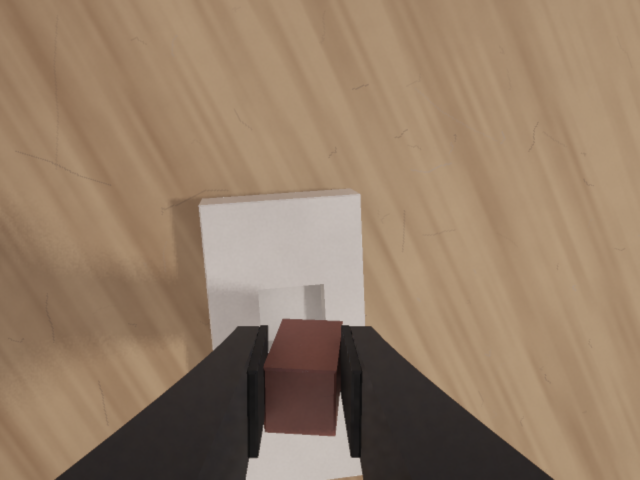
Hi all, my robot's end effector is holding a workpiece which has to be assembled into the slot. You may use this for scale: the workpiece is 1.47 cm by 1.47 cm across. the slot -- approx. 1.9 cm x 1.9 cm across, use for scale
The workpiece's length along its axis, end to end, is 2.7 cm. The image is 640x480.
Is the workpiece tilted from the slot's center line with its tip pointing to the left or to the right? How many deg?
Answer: 13.0° right
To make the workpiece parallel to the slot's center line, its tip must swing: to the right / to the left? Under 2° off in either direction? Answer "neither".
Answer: left
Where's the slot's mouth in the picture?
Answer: (293, 318)
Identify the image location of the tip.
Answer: (312, 346)
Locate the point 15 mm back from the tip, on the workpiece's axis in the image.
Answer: (305, 375)
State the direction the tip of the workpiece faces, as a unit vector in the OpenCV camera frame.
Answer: [0.09, -0.25, 0.96]
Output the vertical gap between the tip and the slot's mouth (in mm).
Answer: 24.6
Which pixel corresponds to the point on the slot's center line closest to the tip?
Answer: (302, 351)
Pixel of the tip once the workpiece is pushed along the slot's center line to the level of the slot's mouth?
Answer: (302, 314)
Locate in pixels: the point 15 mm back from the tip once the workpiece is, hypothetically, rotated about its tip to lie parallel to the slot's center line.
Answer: (320, 372)
